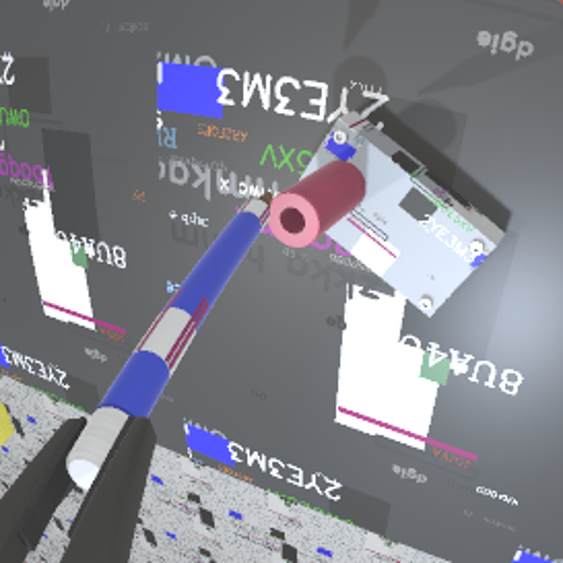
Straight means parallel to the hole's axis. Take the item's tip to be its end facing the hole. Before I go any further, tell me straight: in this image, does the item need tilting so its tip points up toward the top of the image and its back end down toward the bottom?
No

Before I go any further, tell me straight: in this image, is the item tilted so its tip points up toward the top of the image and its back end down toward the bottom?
Yes

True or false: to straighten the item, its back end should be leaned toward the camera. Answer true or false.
false

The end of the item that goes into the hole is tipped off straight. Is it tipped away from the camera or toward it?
away

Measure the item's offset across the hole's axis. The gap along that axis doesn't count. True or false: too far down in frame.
False

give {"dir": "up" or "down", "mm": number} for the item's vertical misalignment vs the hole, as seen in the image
{"dir": "up", "mm": 13.1}
